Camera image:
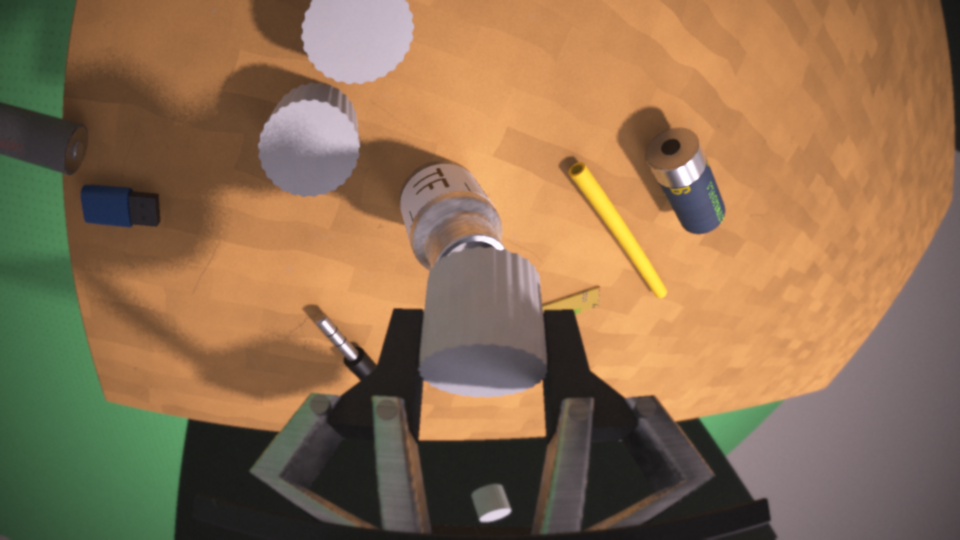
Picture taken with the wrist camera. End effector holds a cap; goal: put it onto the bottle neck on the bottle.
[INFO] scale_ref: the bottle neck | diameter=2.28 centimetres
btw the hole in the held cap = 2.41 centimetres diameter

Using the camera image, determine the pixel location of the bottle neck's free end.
(472, 267)
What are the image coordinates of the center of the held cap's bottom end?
(483, 284)
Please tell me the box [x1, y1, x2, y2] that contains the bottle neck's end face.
[436, 236, 506, 295]
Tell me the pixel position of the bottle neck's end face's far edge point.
(483, 291)
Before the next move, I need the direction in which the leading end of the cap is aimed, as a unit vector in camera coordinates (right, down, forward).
[0.02, -0.77, 0.64]
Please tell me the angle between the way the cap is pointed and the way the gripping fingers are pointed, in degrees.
0
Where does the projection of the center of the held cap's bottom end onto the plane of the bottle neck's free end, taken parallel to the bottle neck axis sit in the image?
(469, 255)
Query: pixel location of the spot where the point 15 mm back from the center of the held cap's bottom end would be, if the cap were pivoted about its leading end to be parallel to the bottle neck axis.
(502, 322)
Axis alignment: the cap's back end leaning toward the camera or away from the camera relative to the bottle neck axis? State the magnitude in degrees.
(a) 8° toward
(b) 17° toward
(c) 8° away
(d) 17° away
c
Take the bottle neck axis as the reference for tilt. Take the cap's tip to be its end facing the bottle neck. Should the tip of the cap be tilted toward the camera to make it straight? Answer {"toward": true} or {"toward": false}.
{"toward": false}
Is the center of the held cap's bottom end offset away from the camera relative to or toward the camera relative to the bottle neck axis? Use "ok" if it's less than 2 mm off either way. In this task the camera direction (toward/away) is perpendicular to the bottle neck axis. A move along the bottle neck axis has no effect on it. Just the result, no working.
Toward
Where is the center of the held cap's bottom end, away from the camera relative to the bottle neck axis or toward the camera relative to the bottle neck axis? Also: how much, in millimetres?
4 mm toward
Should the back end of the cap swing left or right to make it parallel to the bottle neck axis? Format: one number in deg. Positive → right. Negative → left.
21
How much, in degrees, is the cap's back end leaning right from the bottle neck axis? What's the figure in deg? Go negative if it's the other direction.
-21
